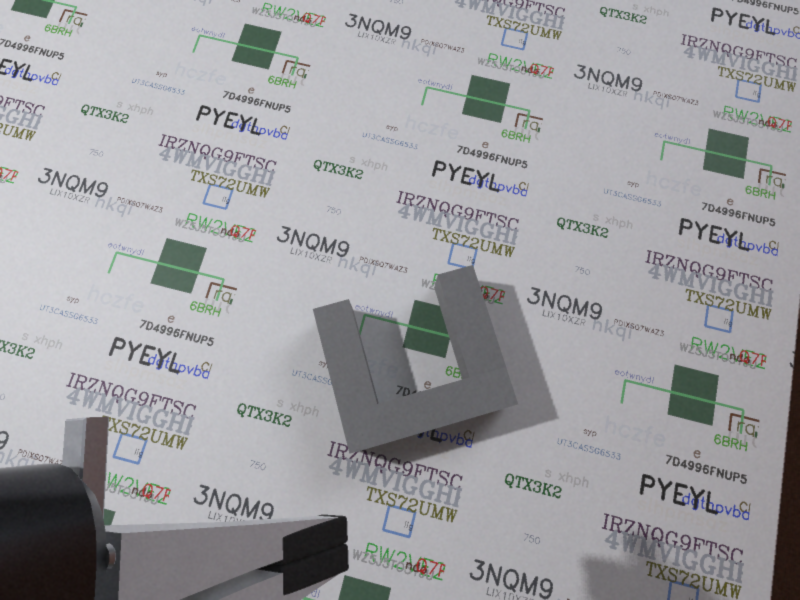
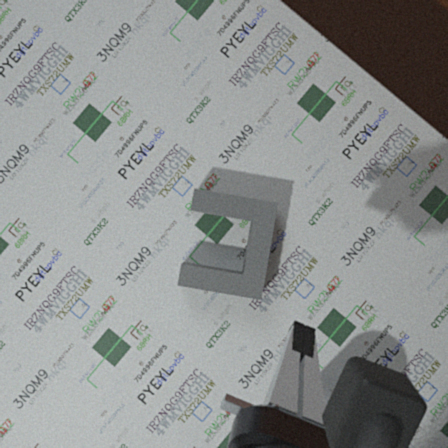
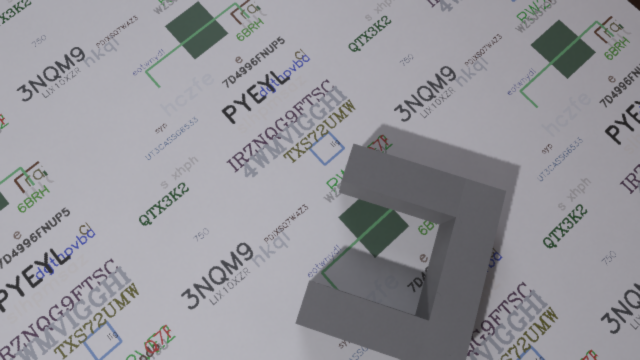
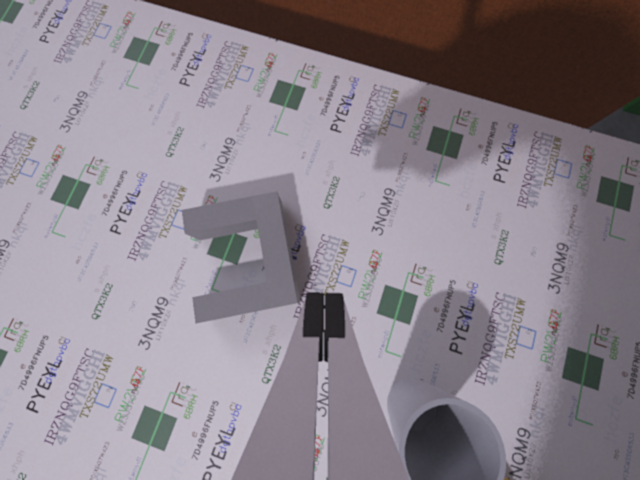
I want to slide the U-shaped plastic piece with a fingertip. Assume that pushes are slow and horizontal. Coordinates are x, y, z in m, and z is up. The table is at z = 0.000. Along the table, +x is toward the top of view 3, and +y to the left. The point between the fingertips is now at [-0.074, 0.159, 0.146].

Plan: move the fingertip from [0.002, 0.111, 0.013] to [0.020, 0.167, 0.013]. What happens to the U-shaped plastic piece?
It slides, and turns counterclockwise by about 15° (seen from above).
